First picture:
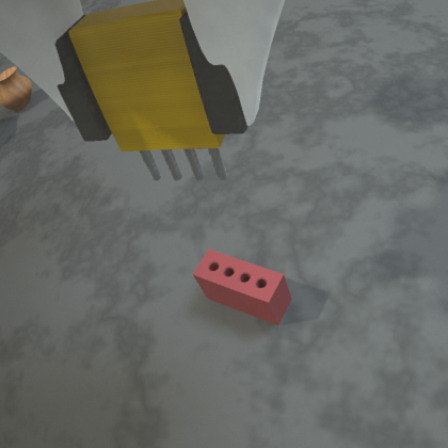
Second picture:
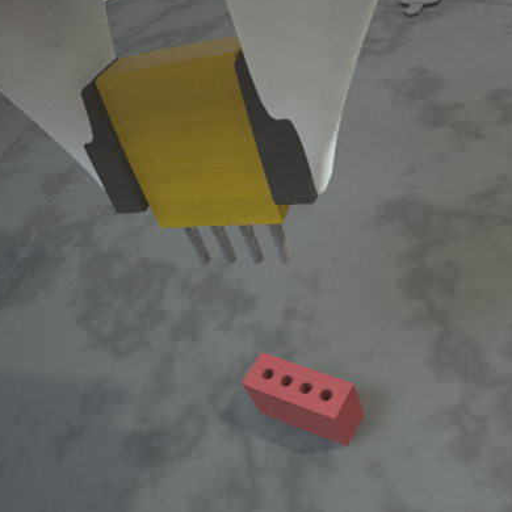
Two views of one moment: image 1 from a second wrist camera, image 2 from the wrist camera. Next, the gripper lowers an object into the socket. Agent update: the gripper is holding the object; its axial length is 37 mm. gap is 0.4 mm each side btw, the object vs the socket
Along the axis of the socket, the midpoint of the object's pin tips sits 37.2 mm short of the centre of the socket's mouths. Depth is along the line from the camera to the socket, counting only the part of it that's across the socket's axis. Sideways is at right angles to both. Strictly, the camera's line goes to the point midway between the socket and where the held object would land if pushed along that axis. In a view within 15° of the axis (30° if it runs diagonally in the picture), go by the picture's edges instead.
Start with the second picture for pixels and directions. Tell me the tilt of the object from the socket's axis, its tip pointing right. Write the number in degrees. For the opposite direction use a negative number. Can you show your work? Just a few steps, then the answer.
Tip at (244, 259)
30 mm back along its center line: (184, 101)
If it were straight, that would be at (184, 101)
The difference has a component of 0.0 px left
At about 7.53 px/mm, that's 0.0 / 7.53 = 0.0 mm
Its top leans asin(0.0 / 30) = 0° that way
So: 0
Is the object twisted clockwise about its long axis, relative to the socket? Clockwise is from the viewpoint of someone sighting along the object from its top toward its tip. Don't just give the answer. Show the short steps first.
Across its tip, its midline runs from (201, 260) to (291, 259)
Matched to the socket, that would run from (207, 249) to (285, 270)
So it's rolled about 17° counterclockwise
So: No
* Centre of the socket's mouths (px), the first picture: (236, 274)
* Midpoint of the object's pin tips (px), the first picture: (188, 177)
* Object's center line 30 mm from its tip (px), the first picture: (140, 48)
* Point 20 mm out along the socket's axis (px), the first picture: (215, 227)
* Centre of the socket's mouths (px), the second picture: (295, 383)
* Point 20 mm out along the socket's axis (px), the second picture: (268, 326)
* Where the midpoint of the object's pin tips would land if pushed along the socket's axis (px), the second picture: (299, 381)
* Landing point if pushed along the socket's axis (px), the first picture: (233, 276)
